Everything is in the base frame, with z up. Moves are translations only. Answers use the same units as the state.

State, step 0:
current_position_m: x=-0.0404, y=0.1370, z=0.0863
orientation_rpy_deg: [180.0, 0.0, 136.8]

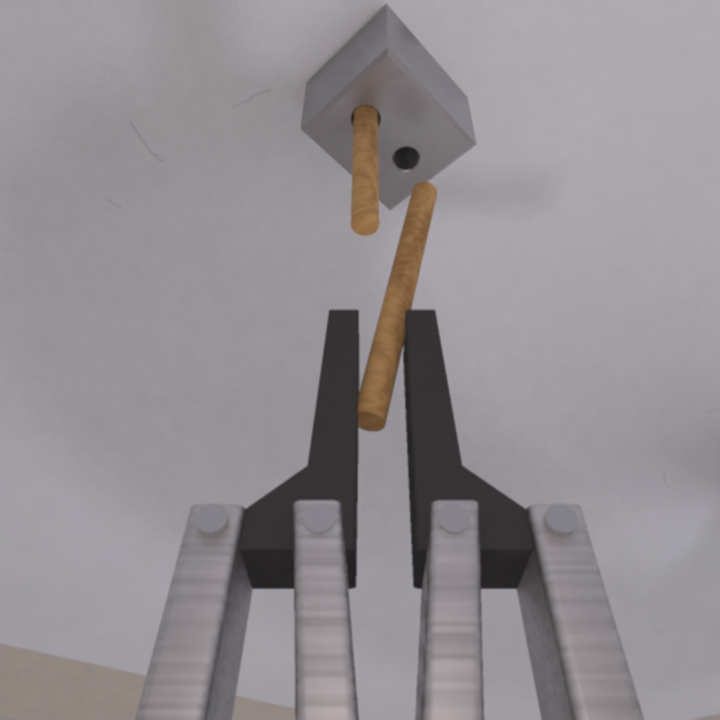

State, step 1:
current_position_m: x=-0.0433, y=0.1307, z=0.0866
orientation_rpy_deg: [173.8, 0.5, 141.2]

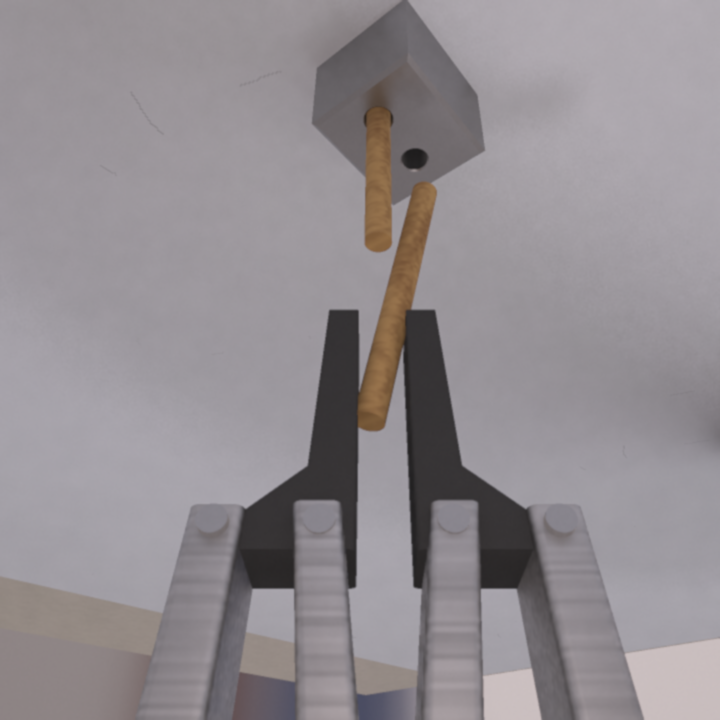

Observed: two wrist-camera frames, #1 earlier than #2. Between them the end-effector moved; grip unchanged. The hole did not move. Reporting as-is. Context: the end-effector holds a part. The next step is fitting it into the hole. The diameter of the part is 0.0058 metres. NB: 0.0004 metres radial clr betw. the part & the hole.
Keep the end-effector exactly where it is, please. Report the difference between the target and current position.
x=0.0000, y=0.0000, z=0.0000

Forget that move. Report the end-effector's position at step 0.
x=-0.0404, y=0.1370, z=0.0863
